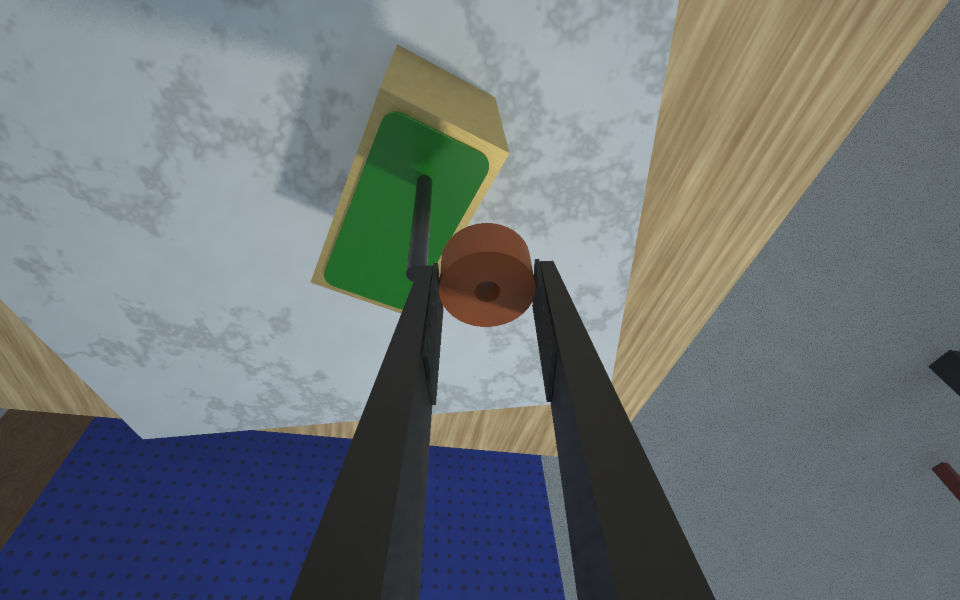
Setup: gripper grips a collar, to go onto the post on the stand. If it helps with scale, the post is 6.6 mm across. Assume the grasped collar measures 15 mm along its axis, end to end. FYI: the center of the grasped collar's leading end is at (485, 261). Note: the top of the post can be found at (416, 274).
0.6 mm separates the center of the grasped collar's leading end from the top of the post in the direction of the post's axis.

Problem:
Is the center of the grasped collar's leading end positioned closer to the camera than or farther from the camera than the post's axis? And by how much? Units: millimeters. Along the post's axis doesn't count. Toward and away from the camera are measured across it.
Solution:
closer, 5.3 mm

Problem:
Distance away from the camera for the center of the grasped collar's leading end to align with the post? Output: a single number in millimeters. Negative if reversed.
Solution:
5.3

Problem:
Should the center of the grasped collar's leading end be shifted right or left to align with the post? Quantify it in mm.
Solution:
left, 21.5 mm

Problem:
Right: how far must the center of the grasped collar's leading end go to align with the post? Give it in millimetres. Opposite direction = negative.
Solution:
-21.5

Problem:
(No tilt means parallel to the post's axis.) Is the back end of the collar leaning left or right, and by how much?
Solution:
Left, 2°

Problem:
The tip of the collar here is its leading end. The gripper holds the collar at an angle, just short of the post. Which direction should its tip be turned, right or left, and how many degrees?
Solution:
Left, 2 degrees

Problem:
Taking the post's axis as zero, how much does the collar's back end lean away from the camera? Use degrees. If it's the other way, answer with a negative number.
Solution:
0
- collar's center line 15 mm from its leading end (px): (487, 291)
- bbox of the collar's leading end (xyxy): [441, 222, 529, 295]
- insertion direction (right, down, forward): [-0.04, -0.66, 0.75]
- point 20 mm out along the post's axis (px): (412, 317)
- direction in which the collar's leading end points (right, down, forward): [0.00, -0.65, 0.76]
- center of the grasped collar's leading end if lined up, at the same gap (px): (416, 275)
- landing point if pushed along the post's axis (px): (485, 260)
